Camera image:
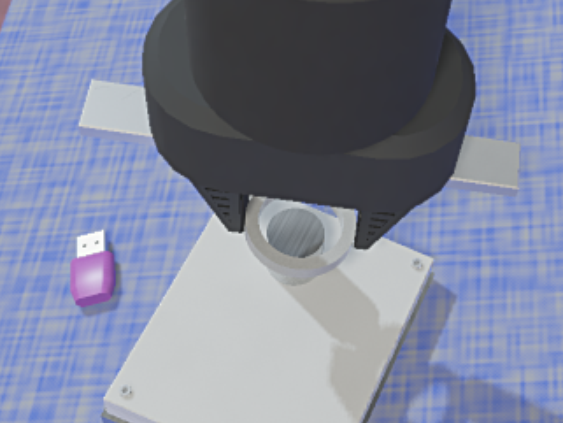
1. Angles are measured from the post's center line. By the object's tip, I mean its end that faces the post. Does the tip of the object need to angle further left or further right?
Further right
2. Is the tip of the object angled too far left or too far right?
Too far left
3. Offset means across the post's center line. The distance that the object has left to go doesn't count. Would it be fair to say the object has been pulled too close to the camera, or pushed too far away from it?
pulled
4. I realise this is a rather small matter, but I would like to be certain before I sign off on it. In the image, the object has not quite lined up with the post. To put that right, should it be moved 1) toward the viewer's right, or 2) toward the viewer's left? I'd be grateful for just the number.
2
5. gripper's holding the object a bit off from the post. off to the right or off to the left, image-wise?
to the right
